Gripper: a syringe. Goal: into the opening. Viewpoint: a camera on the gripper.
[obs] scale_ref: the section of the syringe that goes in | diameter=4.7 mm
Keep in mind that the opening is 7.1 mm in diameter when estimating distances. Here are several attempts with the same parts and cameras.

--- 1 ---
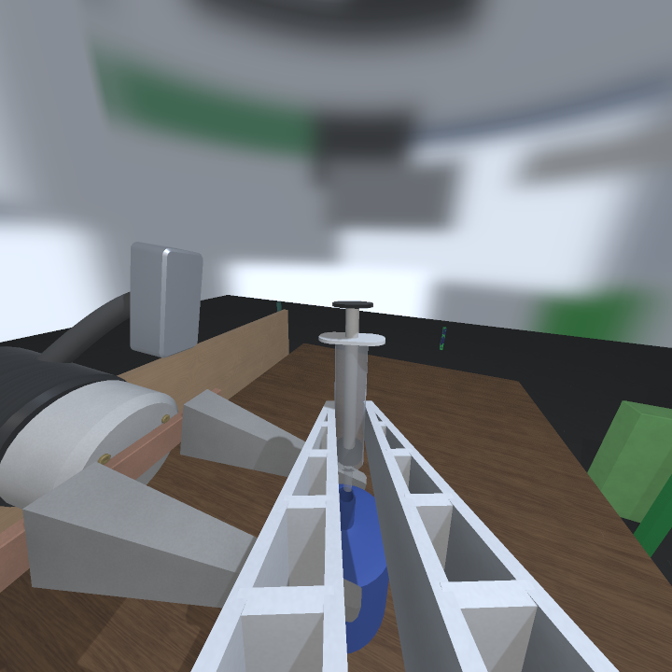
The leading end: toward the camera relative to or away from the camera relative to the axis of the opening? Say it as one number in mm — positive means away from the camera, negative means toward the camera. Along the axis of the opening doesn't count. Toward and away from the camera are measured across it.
3.3
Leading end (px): (347, 488)
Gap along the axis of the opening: 0.6 mm

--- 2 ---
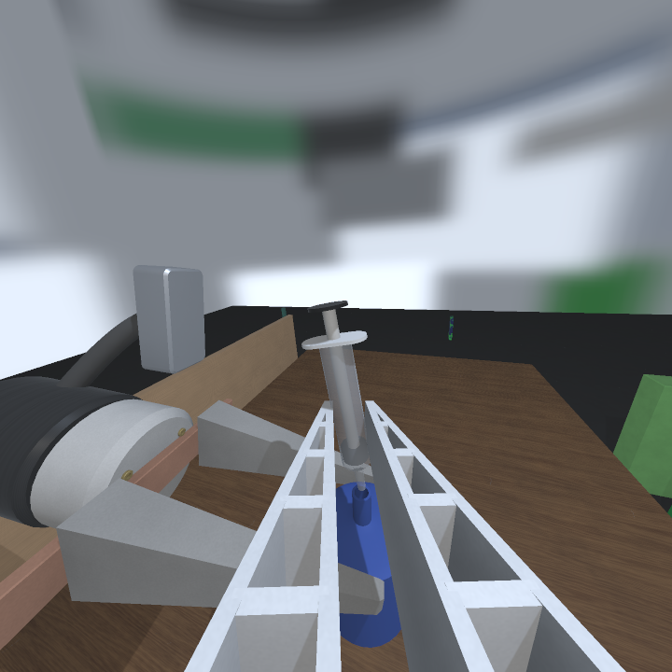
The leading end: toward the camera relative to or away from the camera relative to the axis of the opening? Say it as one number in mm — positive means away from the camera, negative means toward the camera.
1.3
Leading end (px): (361, 487)
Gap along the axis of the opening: 1.5 mm

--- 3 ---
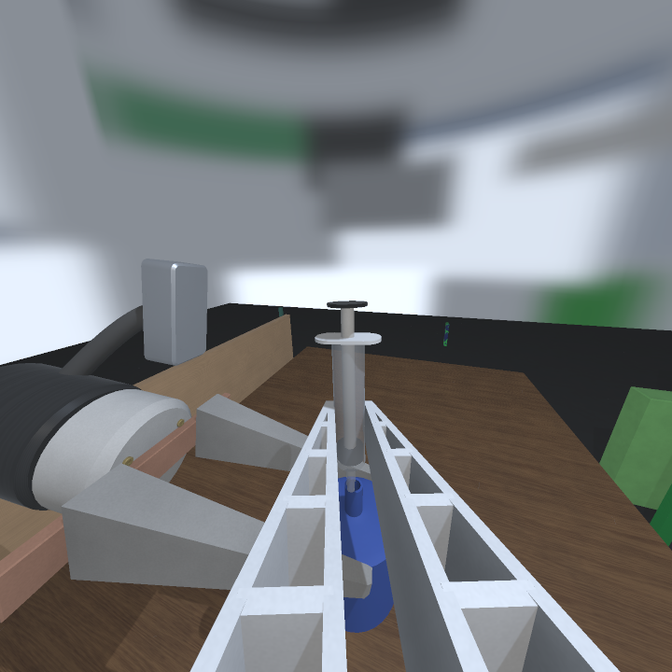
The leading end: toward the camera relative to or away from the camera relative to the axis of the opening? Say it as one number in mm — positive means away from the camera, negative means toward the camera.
-4.5
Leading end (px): (350, 489)
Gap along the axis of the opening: 2.0 mm

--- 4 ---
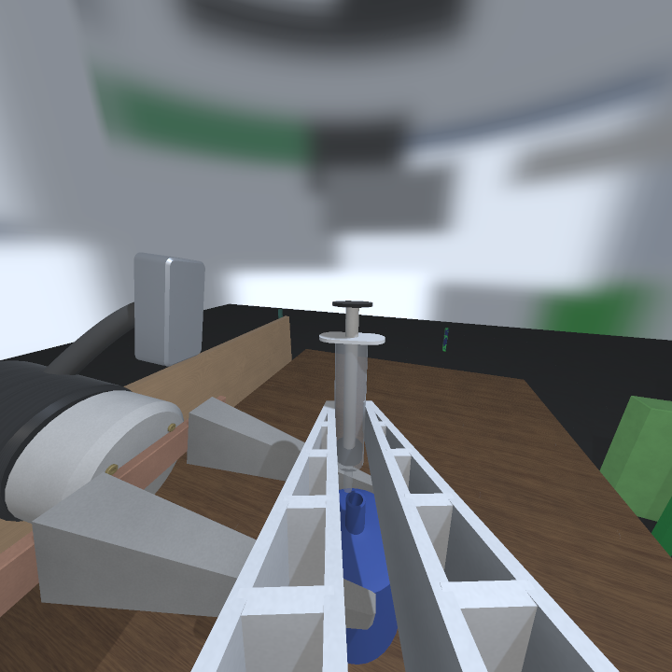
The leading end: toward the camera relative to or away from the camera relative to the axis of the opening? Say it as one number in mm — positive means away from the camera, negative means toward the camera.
3.9
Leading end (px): (347, 489)
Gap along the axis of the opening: 1.1 mm

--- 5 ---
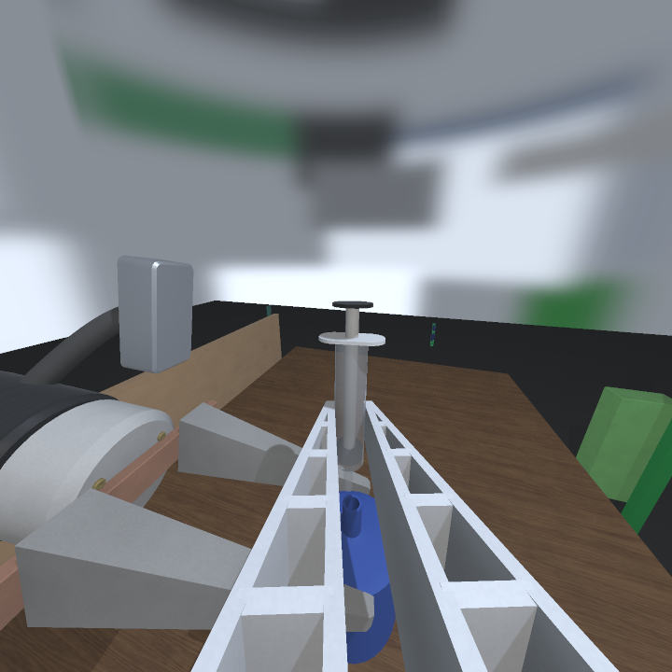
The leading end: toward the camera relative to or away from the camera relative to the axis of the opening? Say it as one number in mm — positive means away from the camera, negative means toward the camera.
3.9
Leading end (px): (347, 488)
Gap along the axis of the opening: 4.1 mm

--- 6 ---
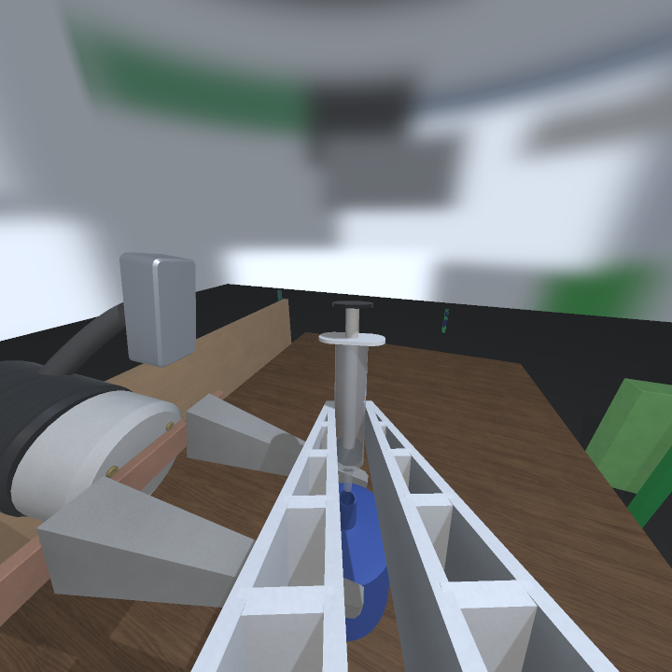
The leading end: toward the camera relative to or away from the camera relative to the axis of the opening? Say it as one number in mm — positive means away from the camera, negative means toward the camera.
0.7
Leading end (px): (347, 488)
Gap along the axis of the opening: 5.4 mm

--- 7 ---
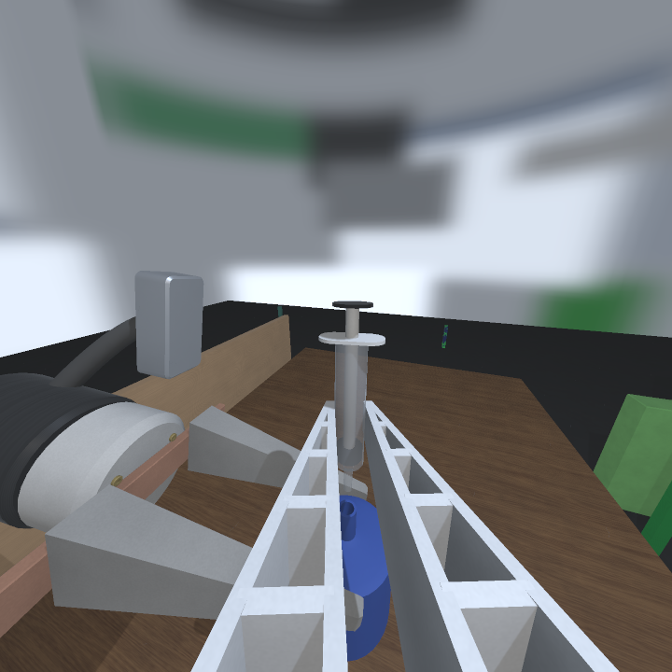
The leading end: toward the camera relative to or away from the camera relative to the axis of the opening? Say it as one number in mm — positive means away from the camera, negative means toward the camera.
0.0
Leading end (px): (347, 488)
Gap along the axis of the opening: 12.0 mm

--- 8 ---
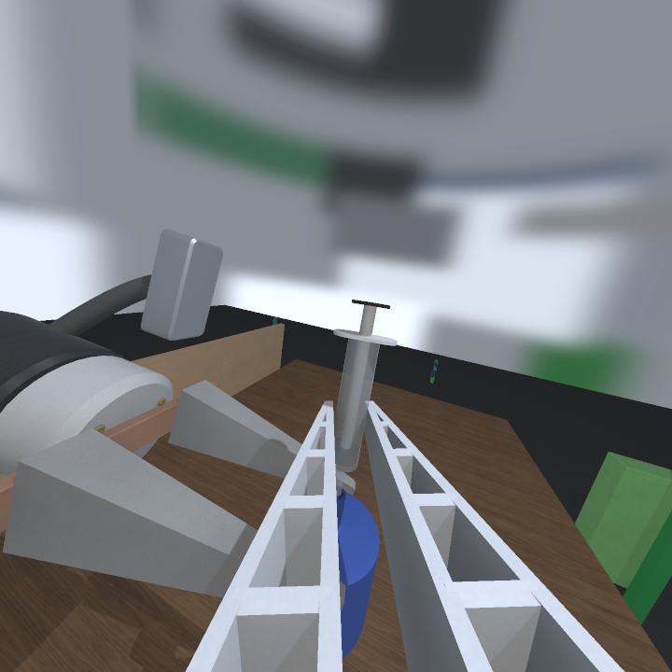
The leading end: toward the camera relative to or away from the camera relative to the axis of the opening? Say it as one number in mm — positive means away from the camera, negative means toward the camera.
-0.2
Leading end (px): (336, 492)
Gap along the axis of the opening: 0.3 mm
